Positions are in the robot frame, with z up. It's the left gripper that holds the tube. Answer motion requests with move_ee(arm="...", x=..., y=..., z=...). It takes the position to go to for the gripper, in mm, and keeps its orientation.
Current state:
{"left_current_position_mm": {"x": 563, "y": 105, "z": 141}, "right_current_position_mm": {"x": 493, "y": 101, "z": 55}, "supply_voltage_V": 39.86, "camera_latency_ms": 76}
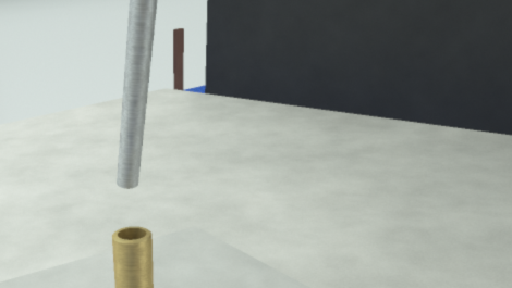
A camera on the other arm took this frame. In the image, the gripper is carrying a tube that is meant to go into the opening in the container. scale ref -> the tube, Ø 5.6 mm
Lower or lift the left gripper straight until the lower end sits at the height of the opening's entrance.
move_ee(arm="left", x=563, y=105, z=131)
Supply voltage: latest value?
39.86 V
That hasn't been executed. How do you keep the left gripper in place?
move_ee(arm="left", x=563, y=105, z=141)
